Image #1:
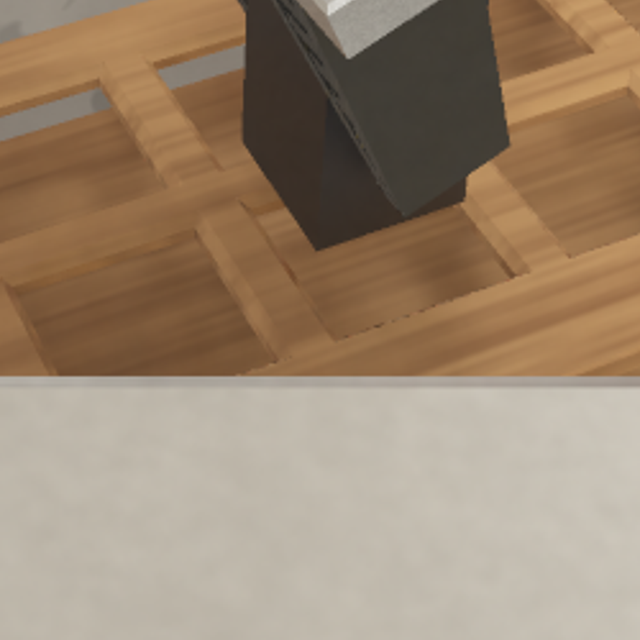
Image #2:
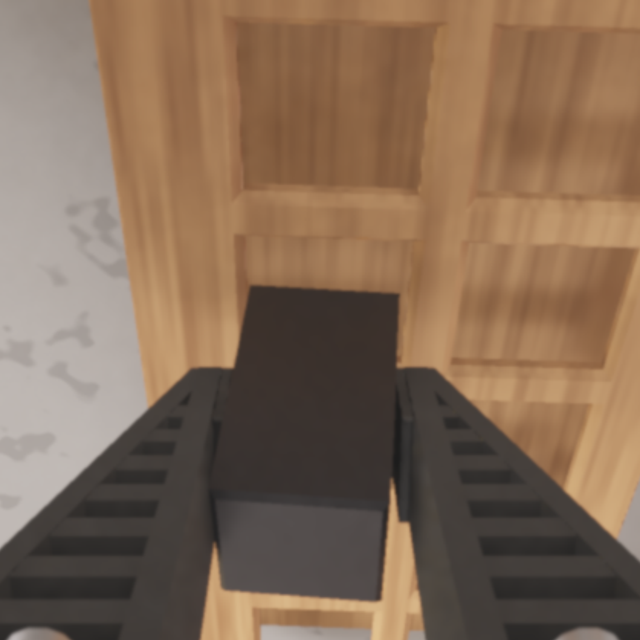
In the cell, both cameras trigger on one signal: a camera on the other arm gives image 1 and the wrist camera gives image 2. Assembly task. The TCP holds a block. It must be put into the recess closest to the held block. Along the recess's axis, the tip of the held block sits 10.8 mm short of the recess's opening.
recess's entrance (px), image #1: (381, 233)
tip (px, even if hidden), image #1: (351, 175)
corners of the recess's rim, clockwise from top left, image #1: (250, 201), (419, 145), (517, 267), (338, 330)
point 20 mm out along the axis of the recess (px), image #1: (385, 101)
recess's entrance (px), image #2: (326, 309)
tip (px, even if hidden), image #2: (324, 339)
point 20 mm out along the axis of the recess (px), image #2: (323, 412)
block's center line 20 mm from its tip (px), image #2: (310, 456)
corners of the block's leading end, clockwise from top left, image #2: (257, 285), (393, 293), (386, 388), (262, 380)
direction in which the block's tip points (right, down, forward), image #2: [0.09, -0.71, 0.70]
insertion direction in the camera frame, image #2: [0.03, -0.70, 0.71]
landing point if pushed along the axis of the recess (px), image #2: (326, 285)
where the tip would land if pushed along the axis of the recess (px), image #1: (349, 245)
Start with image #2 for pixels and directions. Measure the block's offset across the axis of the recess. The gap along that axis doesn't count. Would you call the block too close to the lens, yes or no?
Yes
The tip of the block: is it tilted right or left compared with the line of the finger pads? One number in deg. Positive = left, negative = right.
-5
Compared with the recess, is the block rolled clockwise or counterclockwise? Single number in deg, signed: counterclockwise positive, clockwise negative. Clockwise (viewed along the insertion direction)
1
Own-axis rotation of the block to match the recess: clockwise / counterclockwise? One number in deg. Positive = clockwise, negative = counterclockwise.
1
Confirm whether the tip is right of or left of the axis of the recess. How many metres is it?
0.0002 m left
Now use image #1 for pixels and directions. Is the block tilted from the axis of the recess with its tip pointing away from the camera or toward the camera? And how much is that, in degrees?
2° away
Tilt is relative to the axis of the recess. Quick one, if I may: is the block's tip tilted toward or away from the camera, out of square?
Away
